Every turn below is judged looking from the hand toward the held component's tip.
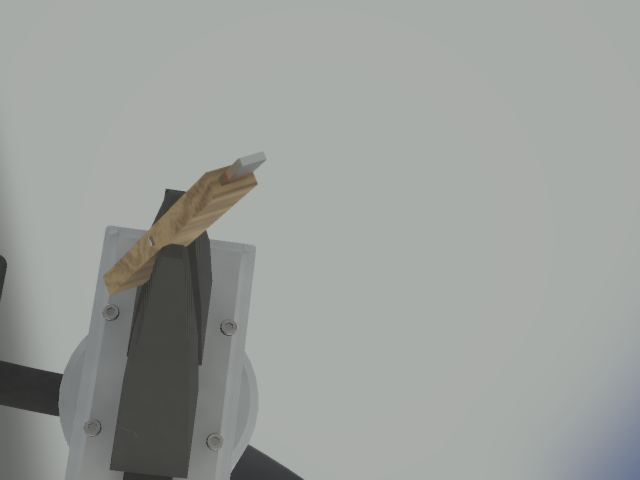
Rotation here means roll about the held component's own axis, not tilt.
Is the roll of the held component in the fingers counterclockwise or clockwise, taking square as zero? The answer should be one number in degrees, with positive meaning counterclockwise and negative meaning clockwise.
-31

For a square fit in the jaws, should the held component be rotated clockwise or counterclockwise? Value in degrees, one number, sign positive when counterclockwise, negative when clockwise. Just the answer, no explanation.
31

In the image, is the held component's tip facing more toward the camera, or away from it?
toward
